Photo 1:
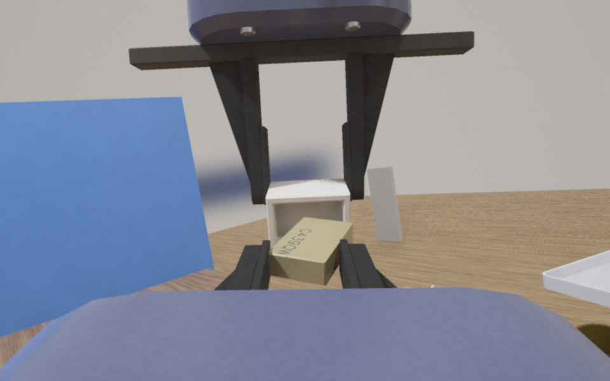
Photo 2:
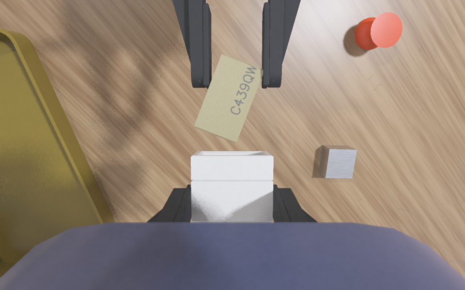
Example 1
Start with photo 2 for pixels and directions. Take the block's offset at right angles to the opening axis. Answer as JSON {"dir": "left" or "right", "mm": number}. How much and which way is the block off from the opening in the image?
{"dir": "left", "mm": 6}
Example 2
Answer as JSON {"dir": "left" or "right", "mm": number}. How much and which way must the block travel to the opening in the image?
{"dir": "right", "mm": 6}
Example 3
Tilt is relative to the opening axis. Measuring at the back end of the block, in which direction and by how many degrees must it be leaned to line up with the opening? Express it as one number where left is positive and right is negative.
+21.3°
